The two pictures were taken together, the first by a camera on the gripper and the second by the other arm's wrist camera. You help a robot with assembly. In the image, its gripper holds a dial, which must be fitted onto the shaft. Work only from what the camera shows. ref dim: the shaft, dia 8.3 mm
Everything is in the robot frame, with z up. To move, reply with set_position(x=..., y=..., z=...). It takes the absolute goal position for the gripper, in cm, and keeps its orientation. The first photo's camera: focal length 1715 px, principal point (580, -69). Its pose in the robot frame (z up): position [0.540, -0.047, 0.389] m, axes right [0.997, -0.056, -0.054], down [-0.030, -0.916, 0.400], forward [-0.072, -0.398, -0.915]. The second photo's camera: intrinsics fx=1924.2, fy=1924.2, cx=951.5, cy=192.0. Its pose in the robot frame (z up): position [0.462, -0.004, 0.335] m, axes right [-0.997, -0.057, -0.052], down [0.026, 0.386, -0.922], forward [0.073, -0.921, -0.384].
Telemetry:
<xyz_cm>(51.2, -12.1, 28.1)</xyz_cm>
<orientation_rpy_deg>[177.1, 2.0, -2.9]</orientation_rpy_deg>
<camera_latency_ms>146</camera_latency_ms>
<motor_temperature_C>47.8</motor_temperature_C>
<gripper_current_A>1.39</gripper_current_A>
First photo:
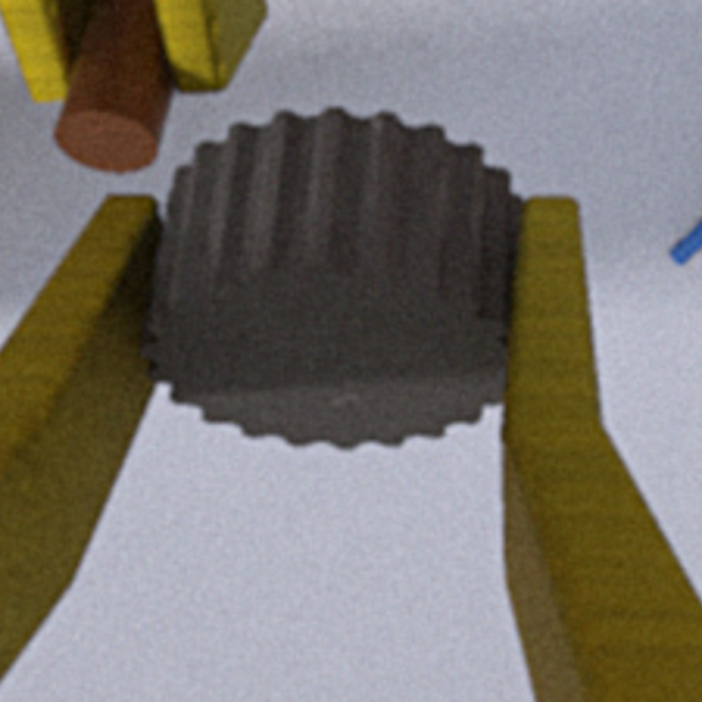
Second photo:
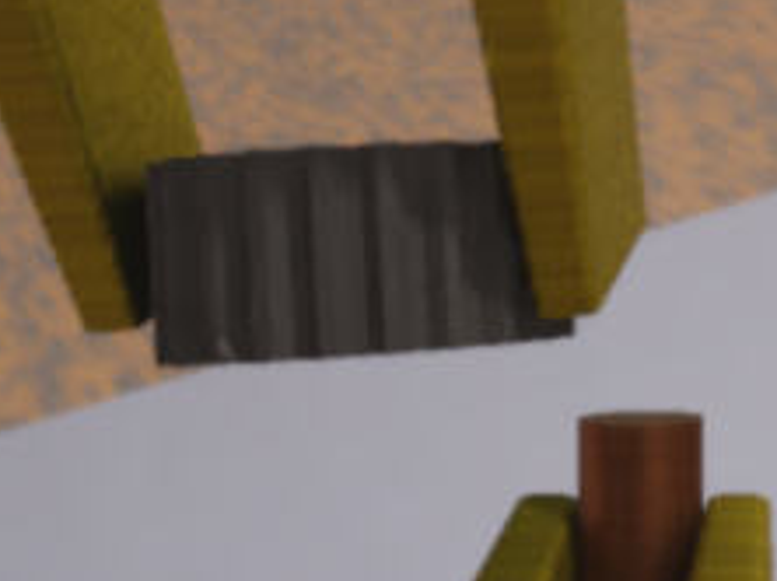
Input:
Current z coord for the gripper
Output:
28.1 cm
